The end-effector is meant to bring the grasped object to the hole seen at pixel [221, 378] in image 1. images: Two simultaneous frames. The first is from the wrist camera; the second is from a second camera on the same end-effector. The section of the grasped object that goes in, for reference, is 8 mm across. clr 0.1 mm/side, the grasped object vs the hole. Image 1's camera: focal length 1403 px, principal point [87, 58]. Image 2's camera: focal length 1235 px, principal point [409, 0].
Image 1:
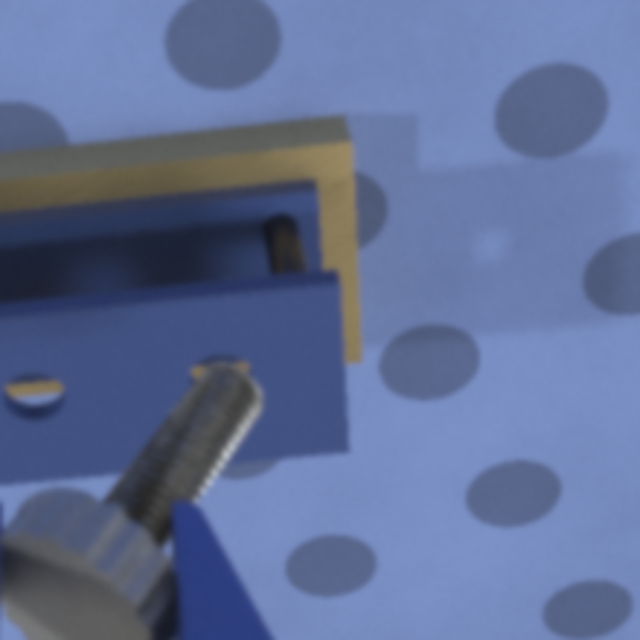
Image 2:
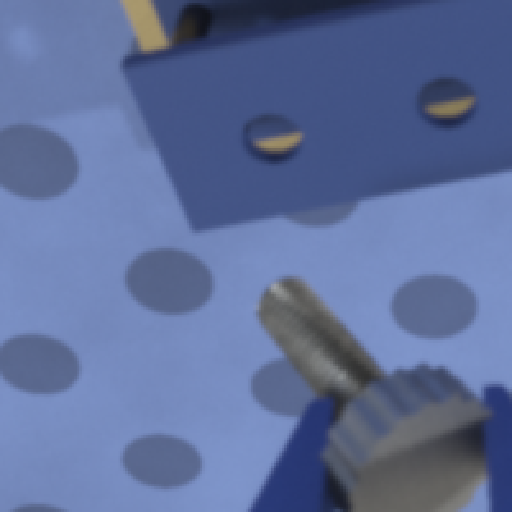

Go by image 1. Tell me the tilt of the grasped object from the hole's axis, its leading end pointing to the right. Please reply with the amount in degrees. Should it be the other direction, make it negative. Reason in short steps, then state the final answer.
Leading end at [233, 389]
30 mm back along its center line: [92, 578]
If it were straight, that would be at [262, 613]
The difference has a component of 166.2 px to the left
At about 10.41 px/mm, that's 166.2 / 10.41 = 16.0 mm
Its tail end leans asin(16.0 / 30) = 32° that way, so its leading end points to the right
Answer: 32
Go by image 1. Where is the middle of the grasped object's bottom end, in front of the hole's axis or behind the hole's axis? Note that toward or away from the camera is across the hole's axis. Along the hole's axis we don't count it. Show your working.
Image 1: leading end at [233, 389], hole at [221, 378]
Image 2: leading end at [282, 301], hole at [272, 139]
Let g be the gap along the axis, d the offset away from image 1's camera, and s the offset to the right in image 1
s ≈ 1.3 mm
In image 1 it looks 1.3 mm out along the axis: 0.68 g + 0.73 d = 1.3
In image 2 it looks 20.4 mm out along the axis: 0.6 g - 0.72 d + 0.34 s = 20.4
Solving: g = 16.7 mm, d = -13.8 mm
Answer: in front
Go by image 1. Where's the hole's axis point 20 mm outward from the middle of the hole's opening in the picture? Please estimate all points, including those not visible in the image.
[235, 499]
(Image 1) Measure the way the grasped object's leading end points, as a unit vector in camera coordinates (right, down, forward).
[0.53, -0.45, 0.72]
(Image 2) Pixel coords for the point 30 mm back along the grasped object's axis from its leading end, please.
[404, 448]
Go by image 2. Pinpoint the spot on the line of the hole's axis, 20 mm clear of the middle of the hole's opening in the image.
[256, 238]
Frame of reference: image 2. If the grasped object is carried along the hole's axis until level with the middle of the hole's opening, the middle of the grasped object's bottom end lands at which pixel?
[292, 217]
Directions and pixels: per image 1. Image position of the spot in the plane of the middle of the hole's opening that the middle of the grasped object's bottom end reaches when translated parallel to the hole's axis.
[221, 294]
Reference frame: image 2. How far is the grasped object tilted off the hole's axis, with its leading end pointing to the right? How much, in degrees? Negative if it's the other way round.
-30
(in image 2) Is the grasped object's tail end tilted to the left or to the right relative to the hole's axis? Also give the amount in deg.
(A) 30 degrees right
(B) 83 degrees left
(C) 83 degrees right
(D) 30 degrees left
A
